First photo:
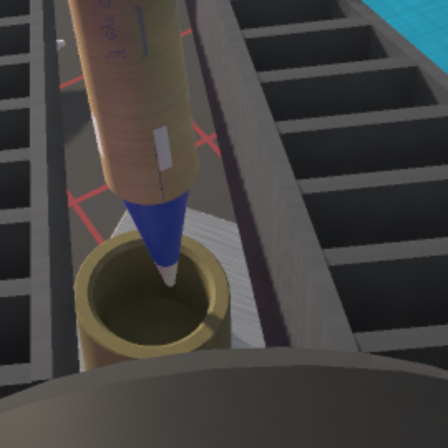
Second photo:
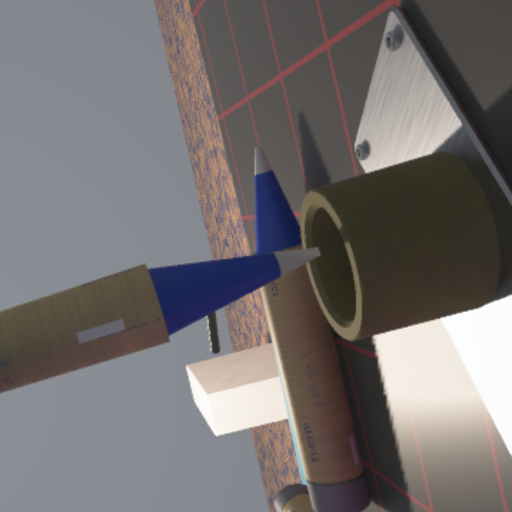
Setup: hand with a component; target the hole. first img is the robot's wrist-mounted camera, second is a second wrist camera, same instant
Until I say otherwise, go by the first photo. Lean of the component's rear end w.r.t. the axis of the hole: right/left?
Left
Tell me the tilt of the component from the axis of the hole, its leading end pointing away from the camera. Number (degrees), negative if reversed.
-1
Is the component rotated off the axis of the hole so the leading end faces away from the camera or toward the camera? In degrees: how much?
Toward, 1°
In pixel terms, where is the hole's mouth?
[150, 289]
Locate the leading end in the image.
[170, 282]
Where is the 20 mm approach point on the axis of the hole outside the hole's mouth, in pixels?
[145, 229]
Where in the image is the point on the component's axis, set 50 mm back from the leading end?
[141, 111]
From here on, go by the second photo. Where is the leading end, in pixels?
[318, 251]
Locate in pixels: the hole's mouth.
[329, 266]
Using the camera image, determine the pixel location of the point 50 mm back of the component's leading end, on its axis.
[92, 323]
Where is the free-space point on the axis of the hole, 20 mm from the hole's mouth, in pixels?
[235, 292]
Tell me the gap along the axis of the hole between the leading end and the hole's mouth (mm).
1.9 mm
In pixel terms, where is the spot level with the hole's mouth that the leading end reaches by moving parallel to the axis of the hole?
[327, 248]
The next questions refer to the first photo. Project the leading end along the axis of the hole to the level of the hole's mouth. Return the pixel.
[170, 288]
